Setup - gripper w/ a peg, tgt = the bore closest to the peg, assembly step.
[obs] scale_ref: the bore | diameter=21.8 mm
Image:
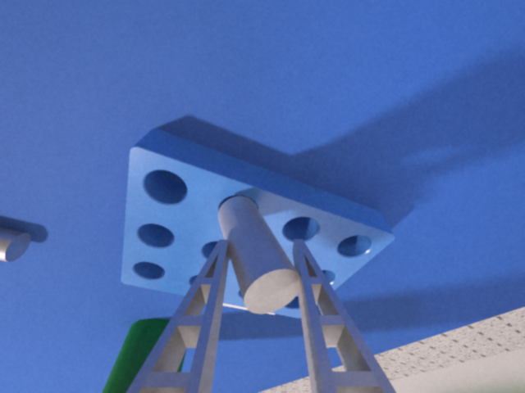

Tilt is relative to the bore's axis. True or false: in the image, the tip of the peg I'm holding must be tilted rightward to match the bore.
True
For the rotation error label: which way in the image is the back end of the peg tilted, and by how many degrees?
Right, 17°
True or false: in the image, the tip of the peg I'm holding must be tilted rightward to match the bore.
True
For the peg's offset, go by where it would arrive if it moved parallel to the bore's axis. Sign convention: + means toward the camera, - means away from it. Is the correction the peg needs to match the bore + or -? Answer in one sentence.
The correction is -.
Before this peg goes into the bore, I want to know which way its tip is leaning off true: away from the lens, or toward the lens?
Away from the lens
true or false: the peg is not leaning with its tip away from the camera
false
